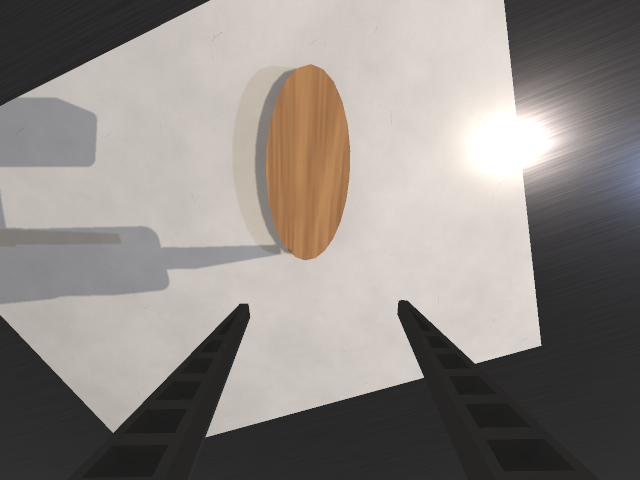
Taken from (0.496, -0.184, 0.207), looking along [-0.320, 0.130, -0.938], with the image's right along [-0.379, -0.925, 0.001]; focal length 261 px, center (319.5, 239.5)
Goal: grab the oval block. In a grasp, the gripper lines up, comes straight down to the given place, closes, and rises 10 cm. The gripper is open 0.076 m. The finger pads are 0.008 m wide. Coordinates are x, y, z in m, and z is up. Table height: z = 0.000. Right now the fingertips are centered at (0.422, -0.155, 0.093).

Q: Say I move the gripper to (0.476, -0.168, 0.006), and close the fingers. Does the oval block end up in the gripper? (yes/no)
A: yes

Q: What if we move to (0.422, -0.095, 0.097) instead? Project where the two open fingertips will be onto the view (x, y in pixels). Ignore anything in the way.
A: (146, 350) and (289, 347)

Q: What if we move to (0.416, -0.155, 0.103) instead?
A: (250, 331) and (406, 328)

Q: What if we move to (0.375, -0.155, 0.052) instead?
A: (294, 326) and (400, 324)

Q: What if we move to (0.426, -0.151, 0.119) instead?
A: (220, 344) and (401, 340)
